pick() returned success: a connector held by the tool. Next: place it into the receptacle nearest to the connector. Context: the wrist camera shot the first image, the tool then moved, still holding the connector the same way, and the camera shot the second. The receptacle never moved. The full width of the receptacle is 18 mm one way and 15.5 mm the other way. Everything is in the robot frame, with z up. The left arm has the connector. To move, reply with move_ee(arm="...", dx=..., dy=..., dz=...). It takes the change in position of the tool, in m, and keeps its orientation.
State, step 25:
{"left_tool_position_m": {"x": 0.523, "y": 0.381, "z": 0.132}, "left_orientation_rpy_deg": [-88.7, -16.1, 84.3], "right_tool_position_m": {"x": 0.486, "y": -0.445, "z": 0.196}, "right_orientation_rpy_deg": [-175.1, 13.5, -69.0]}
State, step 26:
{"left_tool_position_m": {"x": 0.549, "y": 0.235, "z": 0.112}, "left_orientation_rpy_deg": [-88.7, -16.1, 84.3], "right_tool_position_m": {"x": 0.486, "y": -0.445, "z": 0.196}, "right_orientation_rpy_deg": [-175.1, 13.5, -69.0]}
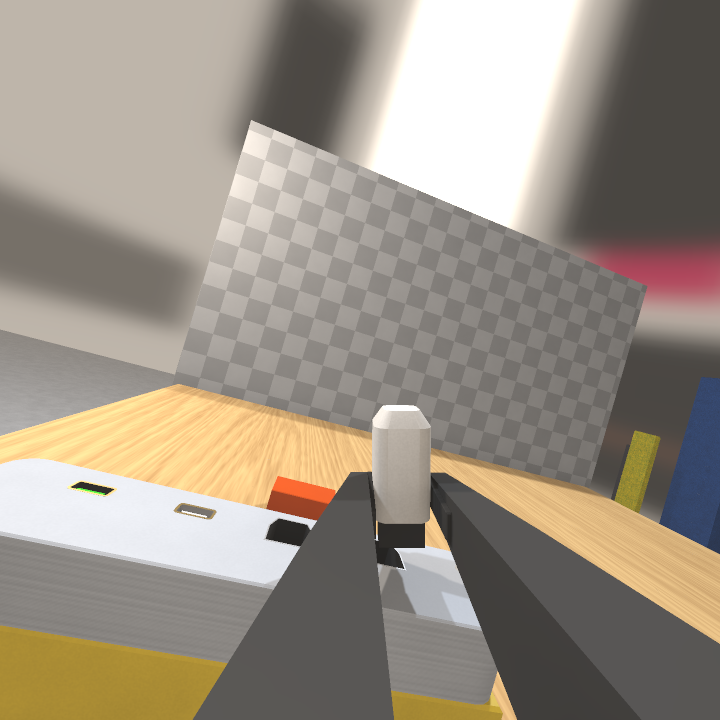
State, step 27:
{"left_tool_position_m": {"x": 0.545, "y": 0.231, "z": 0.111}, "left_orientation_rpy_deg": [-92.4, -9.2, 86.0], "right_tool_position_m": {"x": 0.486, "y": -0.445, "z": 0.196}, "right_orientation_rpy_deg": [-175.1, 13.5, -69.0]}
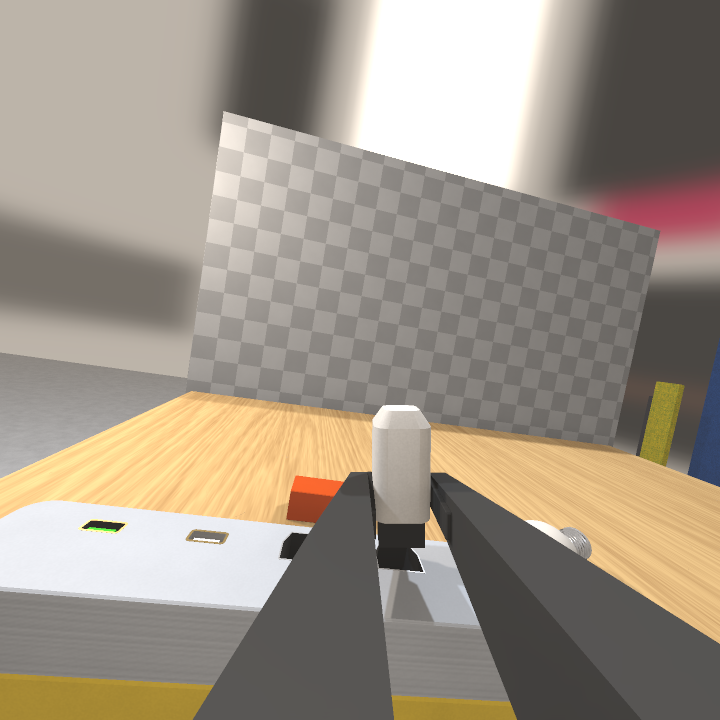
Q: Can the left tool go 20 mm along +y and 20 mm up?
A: move_ee(arm="left", dx=0.000, dy=0.020, dz=0.020)
